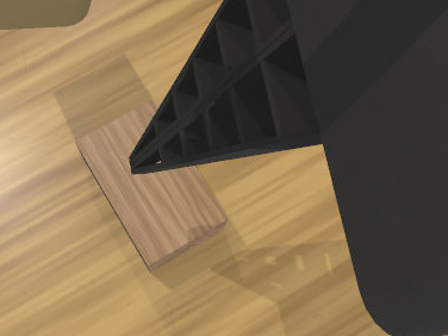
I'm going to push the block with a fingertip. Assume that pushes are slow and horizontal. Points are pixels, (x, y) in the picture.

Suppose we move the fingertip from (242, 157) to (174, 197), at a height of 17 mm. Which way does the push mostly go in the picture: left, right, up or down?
left

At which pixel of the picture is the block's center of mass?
(151, 187)

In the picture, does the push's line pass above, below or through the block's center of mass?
Below it

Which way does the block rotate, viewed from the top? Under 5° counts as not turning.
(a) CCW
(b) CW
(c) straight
b
